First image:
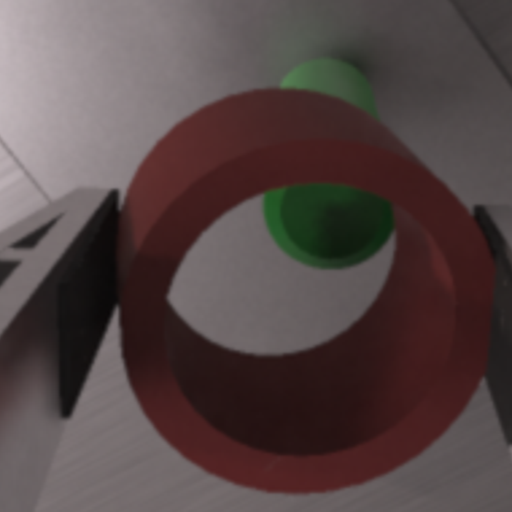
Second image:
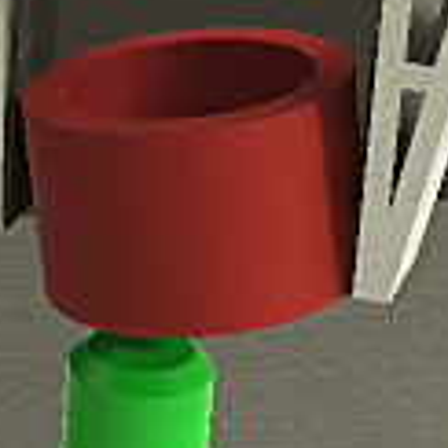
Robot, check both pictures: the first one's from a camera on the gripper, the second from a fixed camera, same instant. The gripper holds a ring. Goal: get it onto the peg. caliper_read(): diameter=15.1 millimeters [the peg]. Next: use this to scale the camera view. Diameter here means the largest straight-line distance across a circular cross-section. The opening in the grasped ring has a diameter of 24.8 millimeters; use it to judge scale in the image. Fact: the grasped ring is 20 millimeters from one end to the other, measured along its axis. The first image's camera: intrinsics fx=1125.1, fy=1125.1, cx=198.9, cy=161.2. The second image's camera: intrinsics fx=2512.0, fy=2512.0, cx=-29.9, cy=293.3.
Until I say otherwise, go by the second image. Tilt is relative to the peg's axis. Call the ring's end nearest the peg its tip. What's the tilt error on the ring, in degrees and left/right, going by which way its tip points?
10° right

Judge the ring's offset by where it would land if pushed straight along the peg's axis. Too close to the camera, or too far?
Too close.

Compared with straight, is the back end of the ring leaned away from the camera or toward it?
Away from the camera

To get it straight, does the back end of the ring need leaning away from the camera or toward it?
Toward the camera

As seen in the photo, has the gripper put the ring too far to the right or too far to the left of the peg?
It has put it too far to the right.
